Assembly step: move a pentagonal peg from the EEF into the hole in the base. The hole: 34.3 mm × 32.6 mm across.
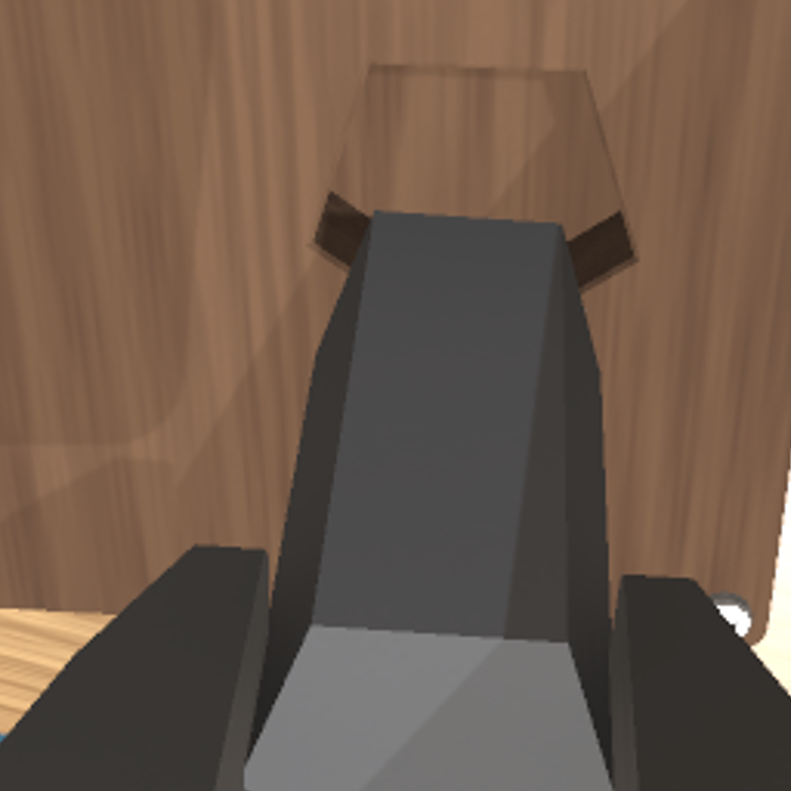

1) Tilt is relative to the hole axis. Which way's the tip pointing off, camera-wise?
Toward the camera.

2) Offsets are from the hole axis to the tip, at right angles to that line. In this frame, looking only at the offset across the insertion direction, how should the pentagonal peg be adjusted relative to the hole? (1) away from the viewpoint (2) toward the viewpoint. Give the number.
2

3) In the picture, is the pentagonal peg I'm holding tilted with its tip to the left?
Yes

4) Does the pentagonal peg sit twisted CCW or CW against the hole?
It sits twisted 3° CW.

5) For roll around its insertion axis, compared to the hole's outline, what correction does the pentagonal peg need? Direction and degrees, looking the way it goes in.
Counterclockwise 3°

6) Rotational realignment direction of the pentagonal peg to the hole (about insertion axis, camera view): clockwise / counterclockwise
counterclockwise
